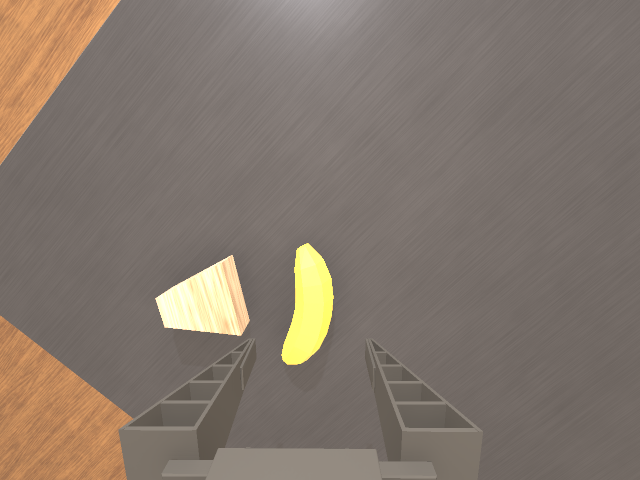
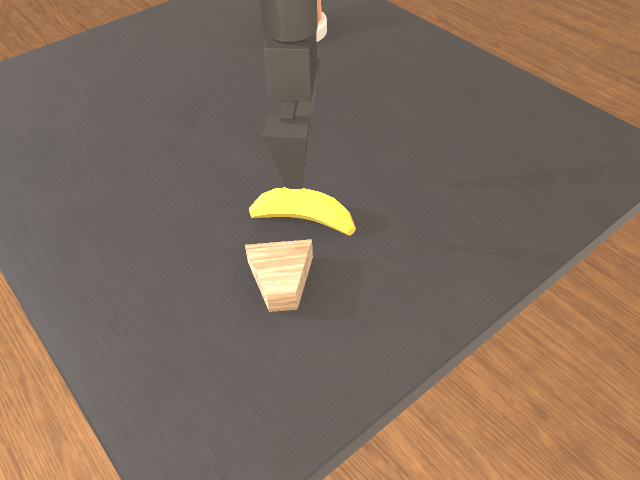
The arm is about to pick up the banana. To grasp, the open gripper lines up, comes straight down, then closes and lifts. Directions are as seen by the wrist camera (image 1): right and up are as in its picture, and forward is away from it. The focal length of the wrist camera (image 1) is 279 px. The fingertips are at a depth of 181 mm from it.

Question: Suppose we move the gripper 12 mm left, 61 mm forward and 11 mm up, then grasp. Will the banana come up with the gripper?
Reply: Yes

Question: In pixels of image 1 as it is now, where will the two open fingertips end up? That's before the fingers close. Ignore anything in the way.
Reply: [258, 308] and [340, 307]
